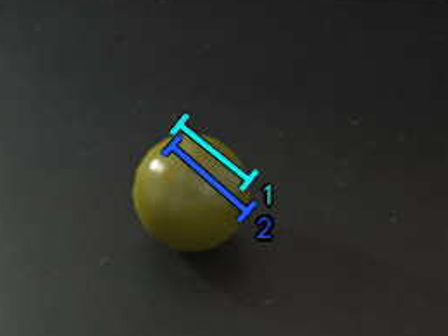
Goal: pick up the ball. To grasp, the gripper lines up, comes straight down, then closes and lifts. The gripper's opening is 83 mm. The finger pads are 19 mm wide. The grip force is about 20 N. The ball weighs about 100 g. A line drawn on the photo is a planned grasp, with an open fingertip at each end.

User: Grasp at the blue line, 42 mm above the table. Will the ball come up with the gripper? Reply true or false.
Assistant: true
